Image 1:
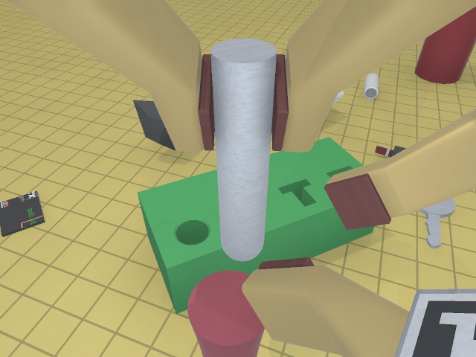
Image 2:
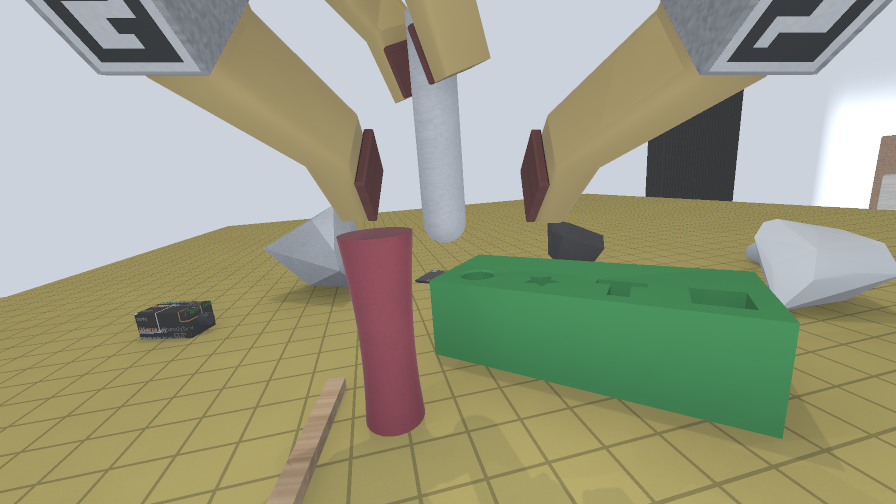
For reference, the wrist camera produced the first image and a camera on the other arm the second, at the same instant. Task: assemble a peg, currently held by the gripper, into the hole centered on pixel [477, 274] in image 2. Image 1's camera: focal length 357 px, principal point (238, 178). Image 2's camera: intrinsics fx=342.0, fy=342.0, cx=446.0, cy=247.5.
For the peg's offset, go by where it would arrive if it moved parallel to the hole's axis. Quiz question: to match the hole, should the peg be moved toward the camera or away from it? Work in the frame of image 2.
Away from it

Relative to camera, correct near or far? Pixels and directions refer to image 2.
Far

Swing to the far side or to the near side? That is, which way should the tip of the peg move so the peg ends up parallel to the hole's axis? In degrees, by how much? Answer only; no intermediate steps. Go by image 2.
0°

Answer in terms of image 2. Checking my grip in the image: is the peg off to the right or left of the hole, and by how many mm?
Left, 12.1 mm

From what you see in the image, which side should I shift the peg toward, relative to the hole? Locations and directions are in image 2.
The right
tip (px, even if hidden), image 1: (242, 252)
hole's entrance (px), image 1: (192, 230)
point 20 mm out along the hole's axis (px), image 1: (188, 200)
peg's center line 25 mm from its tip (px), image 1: (242, 203)
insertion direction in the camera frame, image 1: [0.00, 0.76, 0.65]
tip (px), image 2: (446, 242)
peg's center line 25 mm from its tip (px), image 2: (440, 171)
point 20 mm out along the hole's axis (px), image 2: (475, 233)
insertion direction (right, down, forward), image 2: [0.07, 0.98, 0.21]
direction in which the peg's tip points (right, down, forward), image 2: [0.07, 0.98, 0.20]
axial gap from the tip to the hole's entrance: 24.0 mm
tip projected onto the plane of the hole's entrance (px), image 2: (450, 304)
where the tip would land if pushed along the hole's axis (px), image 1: (241, 289)
